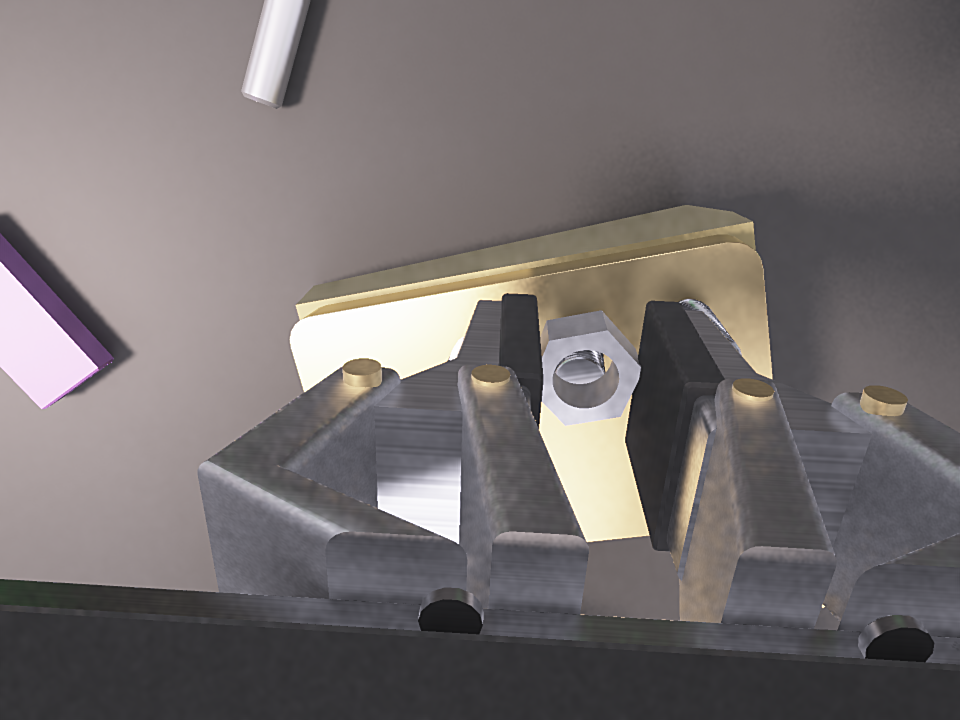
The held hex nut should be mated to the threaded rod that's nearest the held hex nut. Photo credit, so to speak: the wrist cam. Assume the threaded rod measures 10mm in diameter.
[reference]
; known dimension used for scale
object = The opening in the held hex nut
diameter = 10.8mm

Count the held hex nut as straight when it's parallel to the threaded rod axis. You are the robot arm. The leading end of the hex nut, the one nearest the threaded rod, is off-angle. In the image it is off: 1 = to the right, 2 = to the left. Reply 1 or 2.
2
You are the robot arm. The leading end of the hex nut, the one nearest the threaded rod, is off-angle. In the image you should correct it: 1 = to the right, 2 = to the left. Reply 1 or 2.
1
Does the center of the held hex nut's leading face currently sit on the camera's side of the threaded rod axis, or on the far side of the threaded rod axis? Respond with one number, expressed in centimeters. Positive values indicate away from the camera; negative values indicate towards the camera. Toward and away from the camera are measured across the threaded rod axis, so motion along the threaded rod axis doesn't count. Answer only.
-0.7
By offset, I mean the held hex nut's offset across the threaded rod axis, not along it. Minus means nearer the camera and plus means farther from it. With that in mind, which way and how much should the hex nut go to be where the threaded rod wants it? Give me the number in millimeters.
+7 mm
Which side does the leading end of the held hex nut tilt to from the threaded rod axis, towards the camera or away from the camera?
Towards
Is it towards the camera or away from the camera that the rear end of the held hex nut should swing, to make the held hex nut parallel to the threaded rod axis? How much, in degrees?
Towards, 9 degrees
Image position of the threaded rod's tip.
(579, 382)
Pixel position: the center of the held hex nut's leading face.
(581, 356)
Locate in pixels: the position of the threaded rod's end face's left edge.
(553, 382)
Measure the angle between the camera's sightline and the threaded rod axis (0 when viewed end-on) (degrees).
20 degrees
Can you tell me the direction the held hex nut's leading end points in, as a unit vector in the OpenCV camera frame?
[0.04, -0.45, 0.89]
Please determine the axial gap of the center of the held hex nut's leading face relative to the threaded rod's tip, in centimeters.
0.7 cm
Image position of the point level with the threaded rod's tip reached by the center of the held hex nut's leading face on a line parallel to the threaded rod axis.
(580, 345)
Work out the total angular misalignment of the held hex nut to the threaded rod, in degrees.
10 degrees
